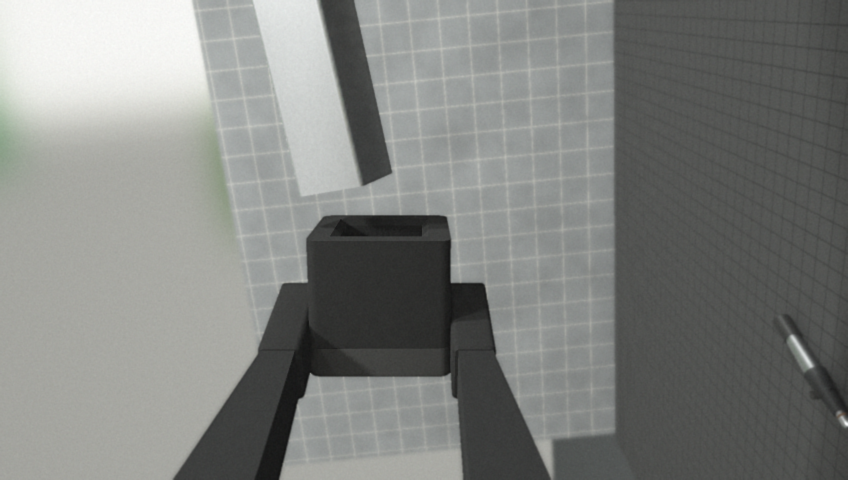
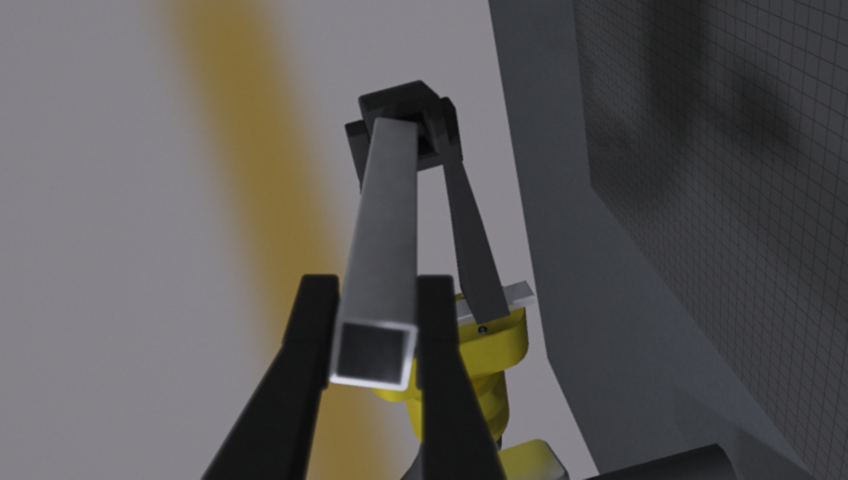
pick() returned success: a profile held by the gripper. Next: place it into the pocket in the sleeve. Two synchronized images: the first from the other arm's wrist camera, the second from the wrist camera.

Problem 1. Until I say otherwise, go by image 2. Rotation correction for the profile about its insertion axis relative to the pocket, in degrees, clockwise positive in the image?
-21
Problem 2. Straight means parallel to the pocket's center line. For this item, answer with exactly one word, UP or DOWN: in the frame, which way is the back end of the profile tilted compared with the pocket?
DOWN
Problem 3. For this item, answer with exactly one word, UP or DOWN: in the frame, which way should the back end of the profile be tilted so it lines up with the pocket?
UP
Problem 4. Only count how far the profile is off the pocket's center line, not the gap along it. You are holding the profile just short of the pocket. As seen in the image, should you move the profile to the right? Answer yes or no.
Yes
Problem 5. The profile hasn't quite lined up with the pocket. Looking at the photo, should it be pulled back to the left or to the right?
It should be pulled back to the right.
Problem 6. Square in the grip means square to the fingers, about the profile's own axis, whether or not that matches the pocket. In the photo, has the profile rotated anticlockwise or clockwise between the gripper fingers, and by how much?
It has rotated 9° clockwise between the fingers.
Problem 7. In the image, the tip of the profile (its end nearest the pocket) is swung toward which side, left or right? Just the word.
right
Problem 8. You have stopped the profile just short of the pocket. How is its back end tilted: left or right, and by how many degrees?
Left, 12°
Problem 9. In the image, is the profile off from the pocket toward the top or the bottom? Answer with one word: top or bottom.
top
